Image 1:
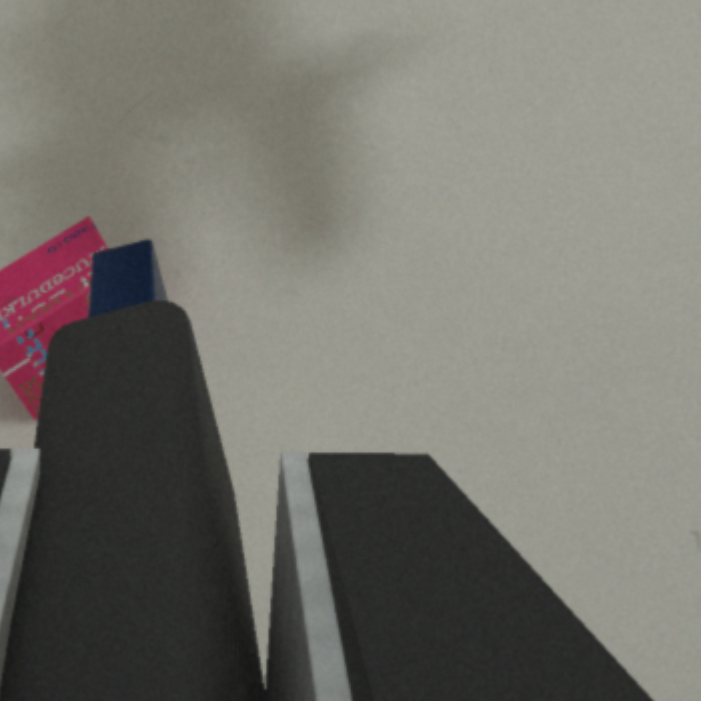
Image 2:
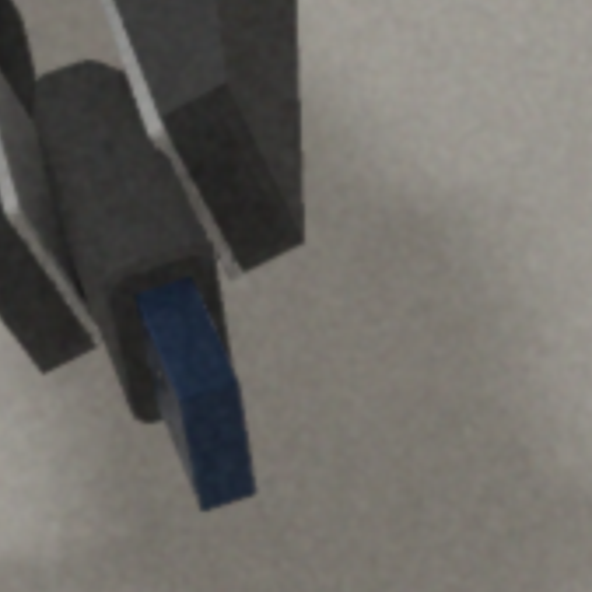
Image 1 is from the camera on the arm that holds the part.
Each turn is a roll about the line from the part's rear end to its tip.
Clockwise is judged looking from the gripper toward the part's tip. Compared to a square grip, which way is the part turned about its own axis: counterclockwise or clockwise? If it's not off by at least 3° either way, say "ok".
counterclockwise

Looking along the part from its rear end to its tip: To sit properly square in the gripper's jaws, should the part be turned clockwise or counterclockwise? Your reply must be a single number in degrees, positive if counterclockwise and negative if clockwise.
-15

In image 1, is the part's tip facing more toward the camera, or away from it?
away

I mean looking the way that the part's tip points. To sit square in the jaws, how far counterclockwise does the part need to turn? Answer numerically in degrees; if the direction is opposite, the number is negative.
-15

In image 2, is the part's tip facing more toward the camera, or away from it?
toward
